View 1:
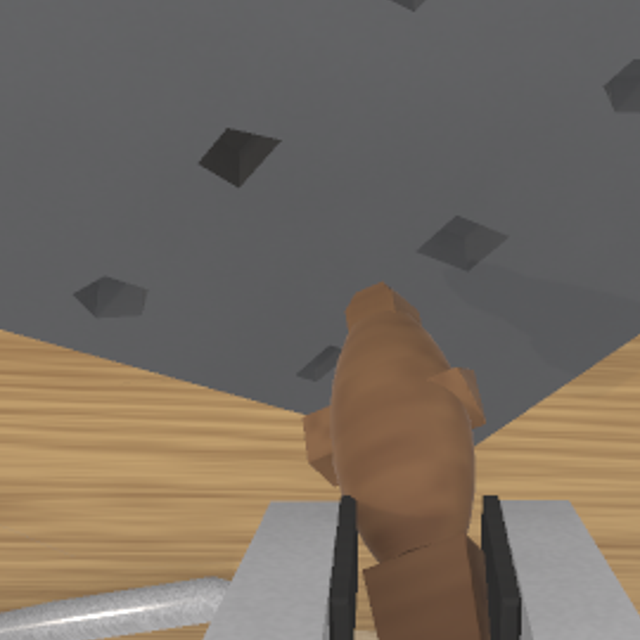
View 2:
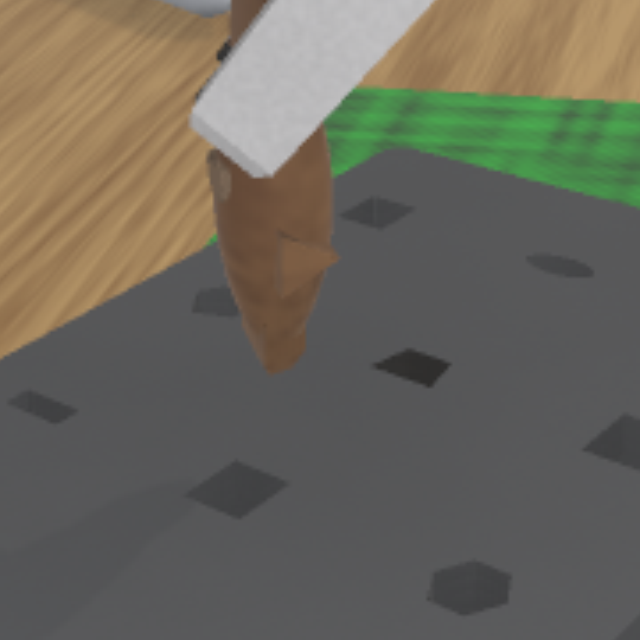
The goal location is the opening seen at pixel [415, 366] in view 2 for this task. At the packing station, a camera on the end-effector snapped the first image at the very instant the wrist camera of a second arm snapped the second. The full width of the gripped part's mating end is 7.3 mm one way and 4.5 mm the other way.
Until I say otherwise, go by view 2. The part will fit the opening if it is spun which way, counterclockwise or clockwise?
counterclockwise
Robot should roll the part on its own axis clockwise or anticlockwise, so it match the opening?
anticlockwise
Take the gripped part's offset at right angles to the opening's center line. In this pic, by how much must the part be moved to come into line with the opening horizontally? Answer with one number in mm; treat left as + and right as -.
-14.6 mm
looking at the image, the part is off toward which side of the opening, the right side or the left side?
the left side
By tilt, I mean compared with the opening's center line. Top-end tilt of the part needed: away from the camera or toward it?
The top end needs tilting 5° away from the camera.
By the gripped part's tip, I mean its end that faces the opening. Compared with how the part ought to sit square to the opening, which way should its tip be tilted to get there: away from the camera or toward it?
Toward it
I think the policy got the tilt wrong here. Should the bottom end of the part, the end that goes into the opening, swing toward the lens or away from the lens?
toward
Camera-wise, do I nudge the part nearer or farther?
farther
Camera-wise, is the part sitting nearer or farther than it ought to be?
nearer
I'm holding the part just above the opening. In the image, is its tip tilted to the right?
No
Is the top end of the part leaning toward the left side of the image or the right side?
Right side
